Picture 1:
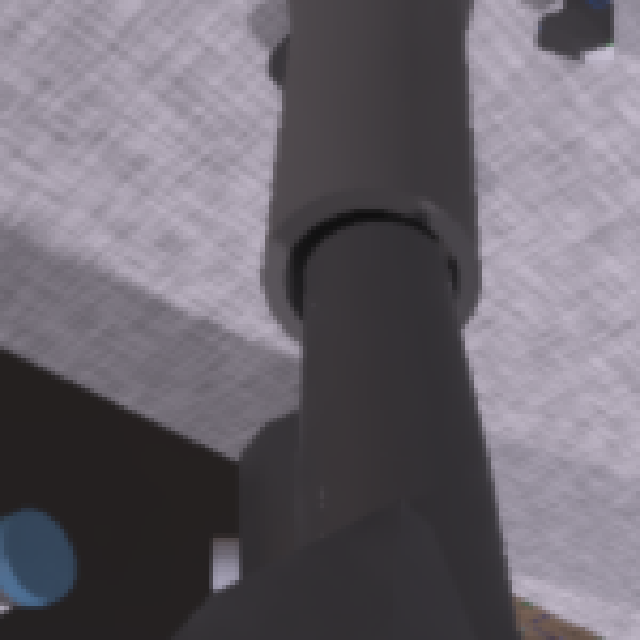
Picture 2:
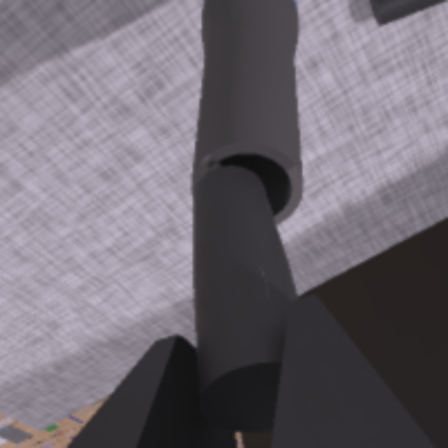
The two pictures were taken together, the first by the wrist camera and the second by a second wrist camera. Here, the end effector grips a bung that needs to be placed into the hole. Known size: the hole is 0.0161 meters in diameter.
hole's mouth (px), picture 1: [371, 284]
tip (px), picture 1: [376, 277]
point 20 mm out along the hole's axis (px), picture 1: [367, 441]
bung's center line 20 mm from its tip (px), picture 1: [392, 460]
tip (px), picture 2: [229, 196]
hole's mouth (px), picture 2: [247, 190]
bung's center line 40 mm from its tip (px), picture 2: [259, 383]
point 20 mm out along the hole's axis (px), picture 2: [245, 272]
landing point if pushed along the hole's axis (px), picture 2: [229, 184]
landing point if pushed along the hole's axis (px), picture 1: [377, 254]
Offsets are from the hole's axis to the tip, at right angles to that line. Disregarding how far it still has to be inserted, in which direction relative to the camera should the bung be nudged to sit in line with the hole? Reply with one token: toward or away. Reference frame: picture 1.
away
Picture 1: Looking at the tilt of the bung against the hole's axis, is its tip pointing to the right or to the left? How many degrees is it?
left, 5°
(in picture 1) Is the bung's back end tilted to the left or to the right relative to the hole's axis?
right
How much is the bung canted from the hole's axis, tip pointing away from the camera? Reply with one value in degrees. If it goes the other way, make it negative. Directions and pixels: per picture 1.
-6
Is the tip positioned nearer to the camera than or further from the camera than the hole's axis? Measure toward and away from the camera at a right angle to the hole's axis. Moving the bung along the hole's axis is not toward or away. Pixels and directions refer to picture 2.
nearer
